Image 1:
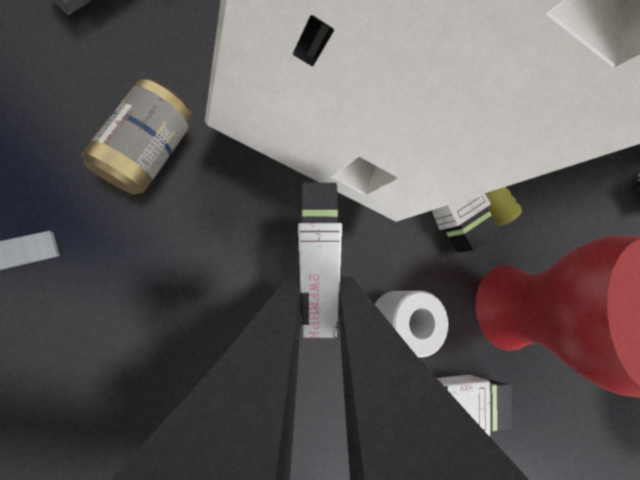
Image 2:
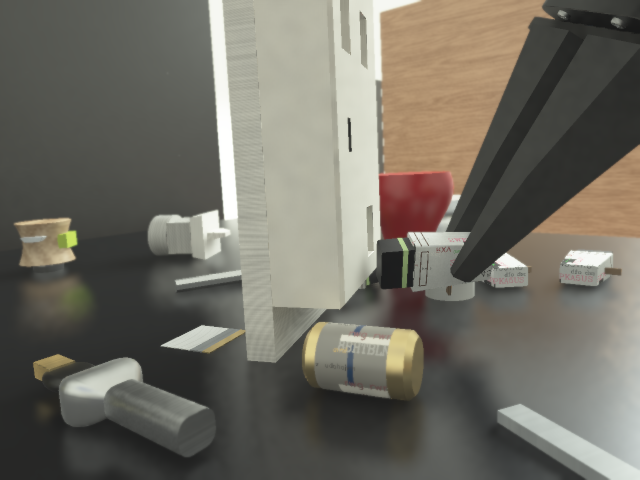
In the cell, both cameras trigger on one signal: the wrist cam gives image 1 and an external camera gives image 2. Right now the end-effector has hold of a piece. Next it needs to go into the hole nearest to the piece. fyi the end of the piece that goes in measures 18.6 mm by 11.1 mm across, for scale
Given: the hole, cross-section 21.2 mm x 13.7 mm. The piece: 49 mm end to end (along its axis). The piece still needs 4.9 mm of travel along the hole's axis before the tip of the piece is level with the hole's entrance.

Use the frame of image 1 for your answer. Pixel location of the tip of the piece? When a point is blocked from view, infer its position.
(320, 190)
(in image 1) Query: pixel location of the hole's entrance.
(362, 177)
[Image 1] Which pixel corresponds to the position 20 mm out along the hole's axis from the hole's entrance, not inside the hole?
(341, 233)
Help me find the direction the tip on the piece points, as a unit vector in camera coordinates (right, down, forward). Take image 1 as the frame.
[0.00, -0.99, 0.15]
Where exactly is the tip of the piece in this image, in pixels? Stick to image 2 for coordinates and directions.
(378, 264)
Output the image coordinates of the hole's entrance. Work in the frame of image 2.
(370, 230)
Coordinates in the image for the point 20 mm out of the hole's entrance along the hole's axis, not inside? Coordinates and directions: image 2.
(415, 229)
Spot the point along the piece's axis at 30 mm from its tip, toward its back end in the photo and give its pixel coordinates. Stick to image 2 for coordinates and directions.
(446, 259)
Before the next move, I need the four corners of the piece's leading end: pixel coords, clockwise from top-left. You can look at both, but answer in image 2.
(376, 241), (381, 253), (380, 288), (376, 275)
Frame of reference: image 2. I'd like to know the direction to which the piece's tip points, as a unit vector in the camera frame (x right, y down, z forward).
[-0.99, 0.08, -0.07]
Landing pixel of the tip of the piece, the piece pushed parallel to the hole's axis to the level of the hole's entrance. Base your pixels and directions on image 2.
(367, 264)
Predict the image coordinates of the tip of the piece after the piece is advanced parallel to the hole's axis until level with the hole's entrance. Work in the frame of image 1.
(324, 178)
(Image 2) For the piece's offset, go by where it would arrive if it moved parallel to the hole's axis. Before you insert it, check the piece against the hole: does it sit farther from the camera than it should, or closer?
Closer
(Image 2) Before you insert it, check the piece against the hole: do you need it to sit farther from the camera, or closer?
Farther
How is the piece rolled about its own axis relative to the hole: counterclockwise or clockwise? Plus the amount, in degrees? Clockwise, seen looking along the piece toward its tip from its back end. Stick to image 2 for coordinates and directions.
counterclockwise, 20°
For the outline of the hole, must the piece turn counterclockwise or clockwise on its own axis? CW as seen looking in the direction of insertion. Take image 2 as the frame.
clockwise
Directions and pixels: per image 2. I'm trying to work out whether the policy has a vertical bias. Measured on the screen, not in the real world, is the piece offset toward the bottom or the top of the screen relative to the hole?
Bottom
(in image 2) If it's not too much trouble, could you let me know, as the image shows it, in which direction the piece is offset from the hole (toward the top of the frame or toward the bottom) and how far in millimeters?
Toward the bottom of the frame, 15 mm
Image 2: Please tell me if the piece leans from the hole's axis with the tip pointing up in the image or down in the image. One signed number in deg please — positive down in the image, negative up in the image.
+5
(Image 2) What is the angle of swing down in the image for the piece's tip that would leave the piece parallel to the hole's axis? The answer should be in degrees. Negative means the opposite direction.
-5
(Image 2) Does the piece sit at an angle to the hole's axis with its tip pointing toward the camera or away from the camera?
toward
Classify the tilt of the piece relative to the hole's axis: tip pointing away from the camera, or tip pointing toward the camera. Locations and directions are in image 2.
toward
